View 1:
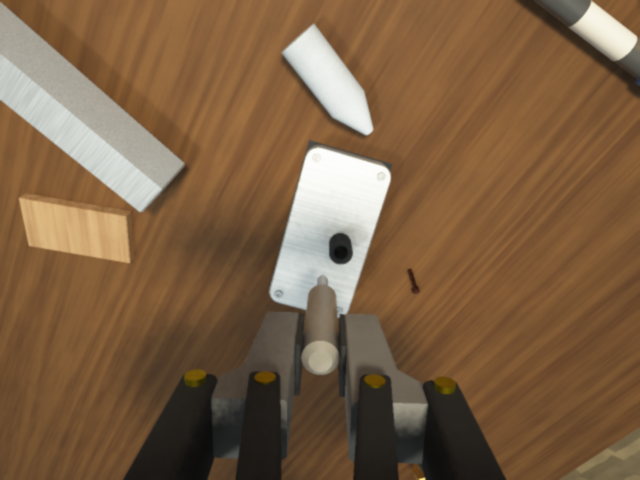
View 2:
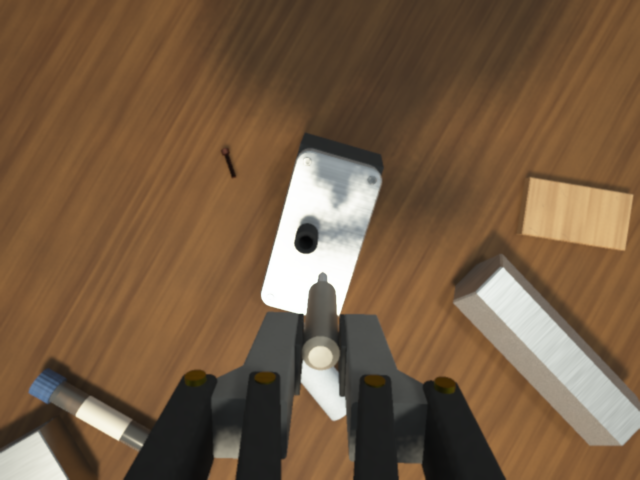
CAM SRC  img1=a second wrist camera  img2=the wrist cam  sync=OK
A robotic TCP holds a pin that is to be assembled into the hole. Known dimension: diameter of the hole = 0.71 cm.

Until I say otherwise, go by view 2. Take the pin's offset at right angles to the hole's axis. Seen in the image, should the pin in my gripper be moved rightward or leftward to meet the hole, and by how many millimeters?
Leftward, 8.7 mm
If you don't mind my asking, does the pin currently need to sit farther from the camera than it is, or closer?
closer
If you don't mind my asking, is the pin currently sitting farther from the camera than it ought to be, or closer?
farther
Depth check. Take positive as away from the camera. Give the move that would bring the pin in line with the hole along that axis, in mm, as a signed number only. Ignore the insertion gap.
-1.1
